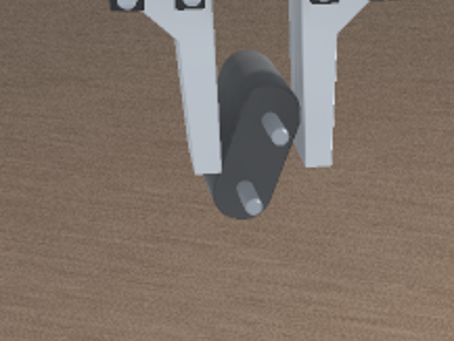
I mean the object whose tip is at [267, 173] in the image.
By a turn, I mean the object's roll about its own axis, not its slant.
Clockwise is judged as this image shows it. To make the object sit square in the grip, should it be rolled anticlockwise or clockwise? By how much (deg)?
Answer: 22 degrees anticlockwise
